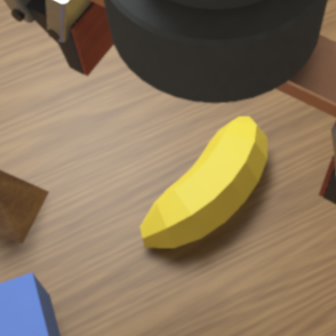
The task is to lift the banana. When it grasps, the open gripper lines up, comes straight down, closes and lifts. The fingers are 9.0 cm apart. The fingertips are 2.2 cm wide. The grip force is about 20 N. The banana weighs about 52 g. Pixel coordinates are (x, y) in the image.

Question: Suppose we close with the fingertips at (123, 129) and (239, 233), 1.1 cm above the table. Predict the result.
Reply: It's held firmly, and lifts cleanly.
